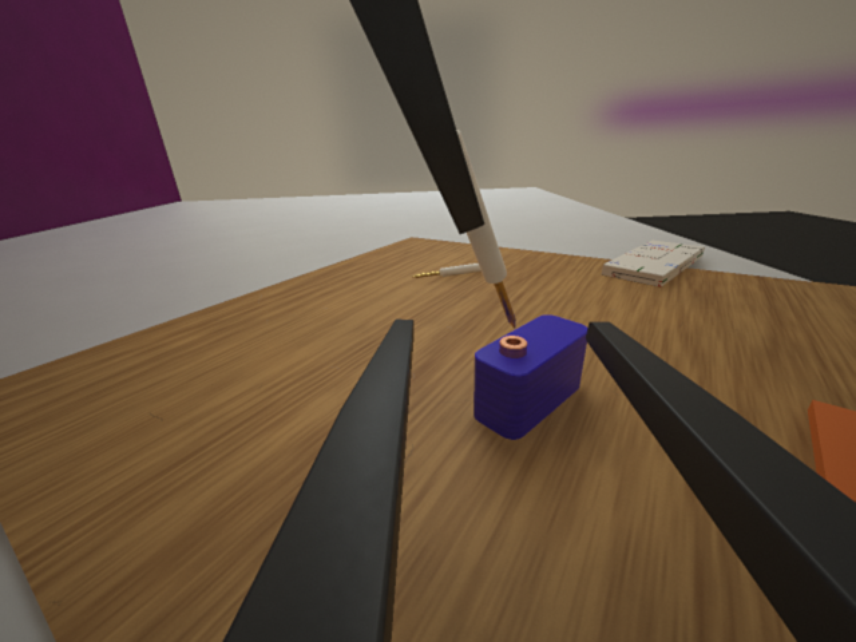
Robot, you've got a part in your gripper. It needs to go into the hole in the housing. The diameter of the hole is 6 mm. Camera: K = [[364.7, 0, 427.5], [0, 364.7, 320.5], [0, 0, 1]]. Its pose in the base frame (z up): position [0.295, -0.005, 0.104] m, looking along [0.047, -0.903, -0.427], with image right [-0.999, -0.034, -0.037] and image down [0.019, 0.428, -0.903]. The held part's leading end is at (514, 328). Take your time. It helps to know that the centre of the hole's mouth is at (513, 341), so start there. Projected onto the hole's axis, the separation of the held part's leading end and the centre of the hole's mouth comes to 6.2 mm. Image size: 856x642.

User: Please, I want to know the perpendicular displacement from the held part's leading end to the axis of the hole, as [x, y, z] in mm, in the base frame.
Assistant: [0.0, -0.5, 0.0]
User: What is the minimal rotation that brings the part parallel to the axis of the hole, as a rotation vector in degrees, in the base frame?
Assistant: [19, -21, 0]
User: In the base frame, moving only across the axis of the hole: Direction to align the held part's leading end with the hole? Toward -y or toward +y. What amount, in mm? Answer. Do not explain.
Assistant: 0.5 mm -y
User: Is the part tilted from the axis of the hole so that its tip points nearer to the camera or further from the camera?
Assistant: further
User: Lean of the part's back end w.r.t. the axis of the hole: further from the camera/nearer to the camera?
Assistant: nearer
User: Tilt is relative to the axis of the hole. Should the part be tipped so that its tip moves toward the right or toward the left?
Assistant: Its tip should move toward the left.
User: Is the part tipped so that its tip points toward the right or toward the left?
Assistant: Its tip points toward the right.
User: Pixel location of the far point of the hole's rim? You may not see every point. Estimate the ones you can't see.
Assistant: (513, 338)
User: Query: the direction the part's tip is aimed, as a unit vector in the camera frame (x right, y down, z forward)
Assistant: [0.39, 0.65, 0.65]
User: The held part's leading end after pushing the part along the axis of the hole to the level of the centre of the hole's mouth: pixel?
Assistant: (513, 342)
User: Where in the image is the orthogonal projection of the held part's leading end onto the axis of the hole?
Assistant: (514, 327)
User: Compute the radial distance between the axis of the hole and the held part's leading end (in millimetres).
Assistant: 0.5
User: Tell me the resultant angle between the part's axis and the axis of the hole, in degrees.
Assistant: 28
